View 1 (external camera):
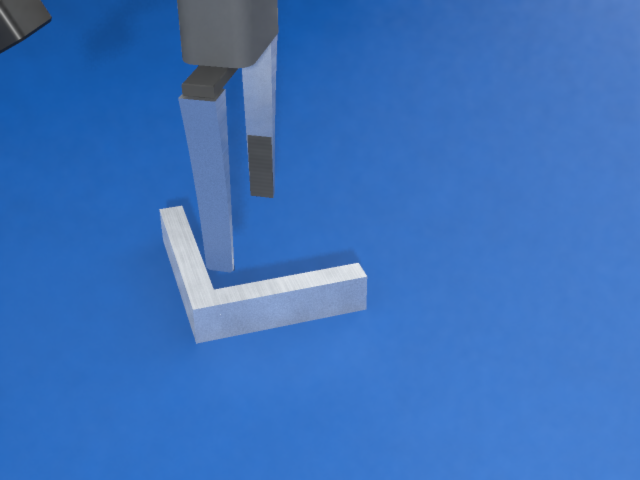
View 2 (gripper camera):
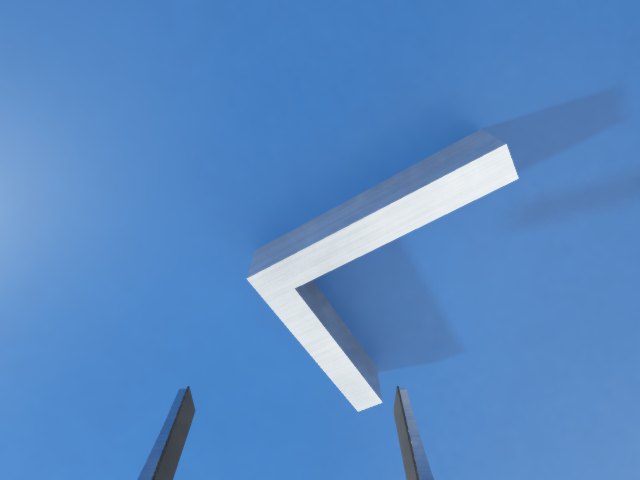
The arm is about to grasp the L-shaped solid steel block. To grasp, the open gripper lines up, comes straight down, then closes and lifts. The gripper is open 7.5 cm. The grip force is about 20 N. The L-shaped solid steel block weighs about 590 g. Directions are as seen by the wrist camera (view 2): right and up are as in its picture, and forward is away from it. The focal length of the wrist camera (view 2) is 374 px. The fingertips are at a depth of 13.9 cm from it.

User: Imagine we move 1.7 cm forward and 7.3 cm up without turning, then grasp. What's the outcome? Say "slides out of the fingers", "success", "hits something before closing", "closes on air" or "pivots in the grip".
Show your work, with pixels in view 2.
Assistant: Open fingertips: [206, 205] and [387, 204]
Their height above the table: 1.6 cm
Way in: a finger hits the L-shaped solid steel block at [391, 203].
Answer: hits something before closing

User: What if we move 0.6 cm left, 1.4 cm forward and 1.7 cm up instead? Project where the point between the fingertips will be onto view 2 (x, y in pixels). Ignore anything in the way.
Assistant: [281, 343]

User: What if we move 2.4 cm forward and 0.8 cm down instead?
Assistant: [297, 394]

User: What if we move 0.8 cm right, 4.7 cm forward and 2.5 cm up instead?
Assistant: [316, 308]

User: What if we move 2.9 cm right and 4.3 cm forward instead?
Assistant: [359, 361]

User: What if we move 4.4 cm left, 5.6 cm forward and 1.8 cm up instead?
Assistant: [217, 319]

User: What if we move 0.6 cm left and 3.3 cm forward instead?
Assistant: [285, 368]

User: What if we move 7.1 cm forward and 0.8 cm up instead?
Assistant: [302, 331]
